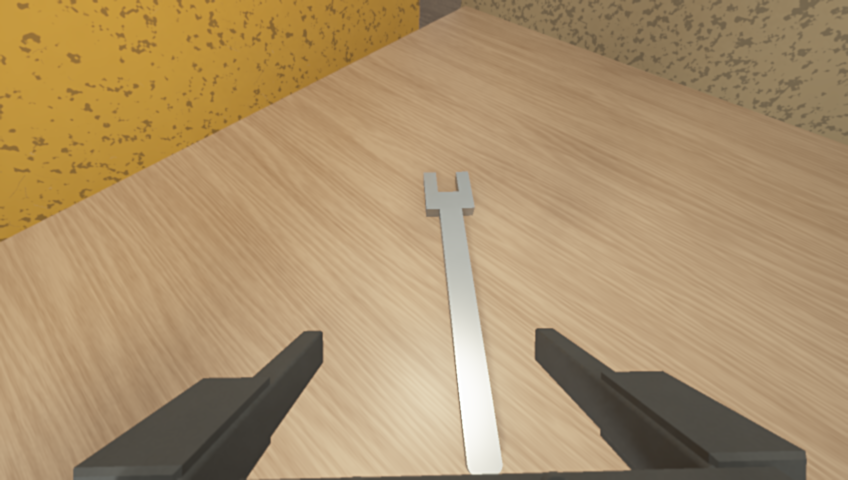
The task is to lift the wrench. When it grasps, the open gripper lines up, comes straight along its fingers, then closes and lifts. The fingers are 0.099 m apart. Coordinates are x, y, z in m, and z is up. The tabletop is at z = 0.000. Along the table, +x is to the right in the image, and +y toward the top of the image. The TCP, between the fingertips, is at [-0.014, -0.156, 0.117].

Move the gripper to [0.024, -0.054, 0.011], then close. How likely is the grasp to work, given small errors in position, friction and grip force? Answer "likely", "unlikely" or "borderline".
likely
